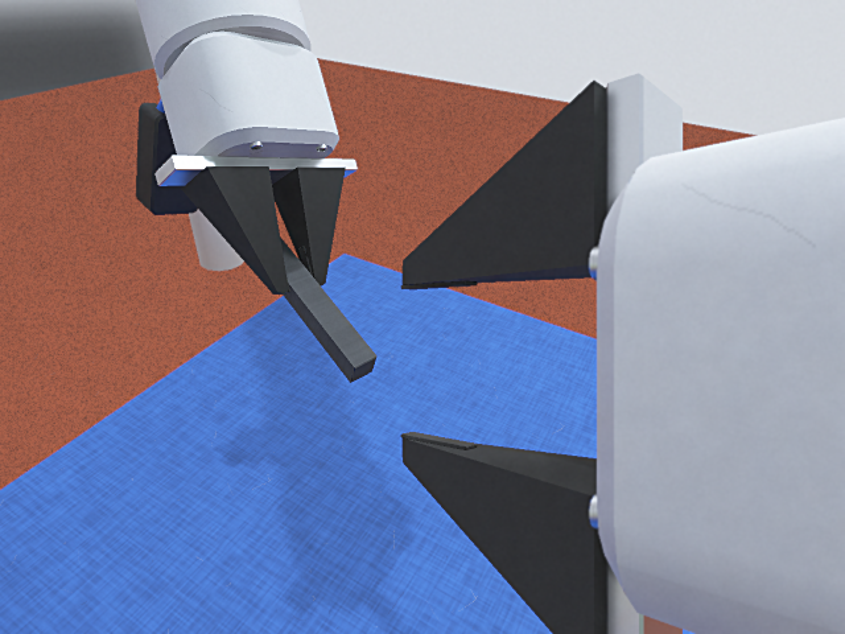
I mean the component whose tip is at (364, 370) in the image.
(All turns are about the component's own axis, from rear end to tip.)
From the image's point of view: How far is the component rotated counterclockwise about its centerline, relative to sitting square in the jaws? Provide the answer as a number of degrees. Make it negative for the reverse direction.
15.1

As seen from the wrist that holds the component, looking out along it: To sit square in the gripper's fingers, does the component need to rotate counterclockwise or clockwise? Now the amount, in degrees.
15.1° counterclockwise
